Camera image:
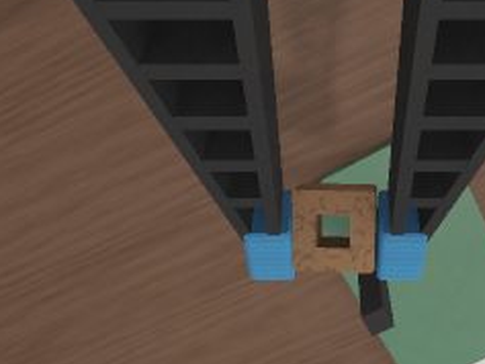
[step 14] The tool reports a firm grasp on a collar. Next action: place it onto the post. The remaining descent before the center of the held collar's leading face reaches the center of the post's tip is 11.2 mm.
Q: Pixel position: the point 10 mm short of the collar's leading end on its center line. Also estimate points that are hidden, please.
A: (333, 231)
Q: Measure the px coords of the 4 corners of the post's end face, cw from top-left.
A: (361, 318), (383, 307), (394, 326), (372, 336)
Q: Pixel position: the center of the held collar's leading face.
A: (337, 221)
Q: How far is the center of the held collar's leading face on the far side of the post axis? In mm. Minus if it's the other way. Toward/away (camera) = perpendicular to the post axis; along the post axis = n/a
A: -33.2
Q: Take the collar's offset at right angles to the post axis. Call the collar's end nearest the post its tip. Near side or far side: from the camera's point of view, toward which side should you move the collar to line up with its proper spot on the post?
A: Far side
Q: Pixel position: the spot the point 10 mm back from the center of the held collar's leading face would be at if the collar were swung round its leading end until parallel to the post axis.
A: (338, 240)
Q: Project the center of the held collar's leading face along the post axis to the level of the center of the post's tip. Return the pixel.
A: (337, 203)
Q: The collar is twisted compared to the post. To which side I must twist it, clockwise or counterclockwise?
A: Counterclockwise
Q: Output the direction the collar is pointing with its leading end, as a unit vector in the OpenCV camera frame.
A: [0.09, -0.22, 0.97]
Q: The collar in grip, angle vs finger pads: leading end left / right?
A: Right
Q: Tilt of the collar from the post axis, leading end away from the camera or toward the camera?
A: Away
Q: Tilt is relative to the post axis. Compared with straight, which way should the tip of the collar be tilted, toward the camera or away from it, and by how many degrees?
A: Toward the camera, 11.3°
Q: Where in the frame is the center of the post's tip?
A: (377, 322)
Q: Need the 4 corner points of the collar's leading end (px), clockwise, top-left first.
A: (299, 182), (377, 184), (375, 259), (300, 257)
